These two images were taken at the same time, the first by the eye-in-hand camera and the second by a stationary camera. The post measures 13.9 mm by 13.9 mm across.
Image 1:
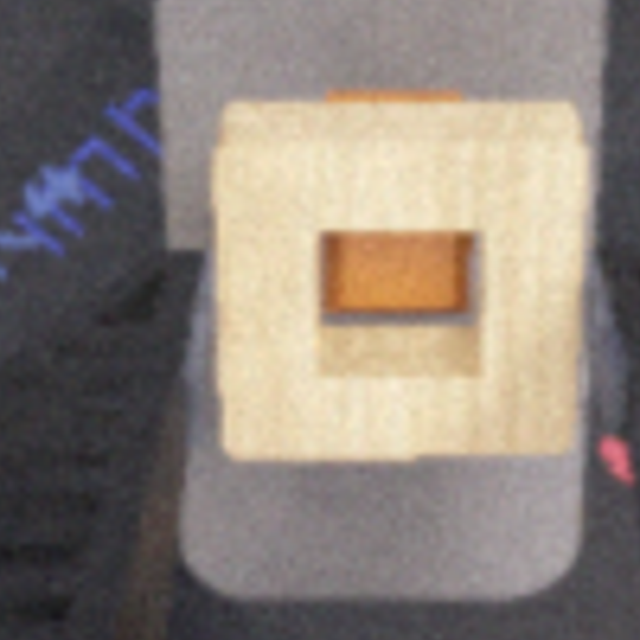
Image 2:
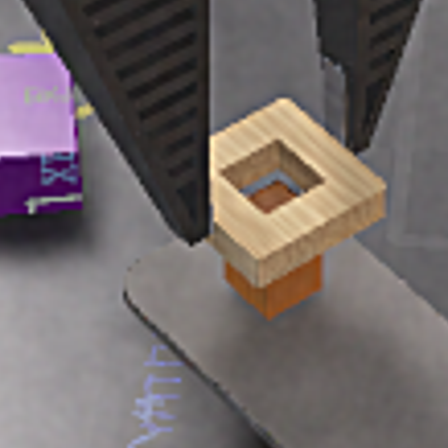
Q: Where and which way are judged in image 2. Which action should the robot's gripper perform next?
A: It's lined up and straight, so slide it straight on.
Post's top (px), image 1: (397, 259)
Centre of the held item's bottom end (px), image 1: (397, 257)
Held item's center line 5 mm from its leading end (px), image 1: (399, 285)
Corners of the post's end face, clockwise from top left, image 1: (341, 209), (454, 208), (453, 307), (341, 308)
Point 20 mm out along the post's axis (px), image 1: (403, 384)
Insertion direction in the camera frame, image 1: [-0.01, -0.34, 0.94]
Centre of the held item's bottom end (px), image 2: (272, 206)
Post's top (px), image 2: (273, 208)
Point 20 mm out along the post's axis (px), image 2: (272, 133)
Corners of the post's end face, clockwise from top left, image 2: (235, 205), (277, 181), (311, 211), (268, 235)
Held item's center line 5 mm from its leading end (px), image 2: (272, 188)
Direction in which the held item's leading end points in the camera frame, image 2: [-0.01, 0.68, 0.73]
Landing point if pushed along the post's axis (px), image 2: (272, 207)
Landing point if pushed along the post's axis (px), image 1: (397, 256)
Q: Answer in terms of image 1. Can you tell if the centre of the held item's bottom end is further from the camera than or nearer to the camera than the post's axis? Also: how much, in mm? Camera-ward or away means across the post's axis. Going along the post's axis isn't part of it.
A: Nearer, 0.3 mm
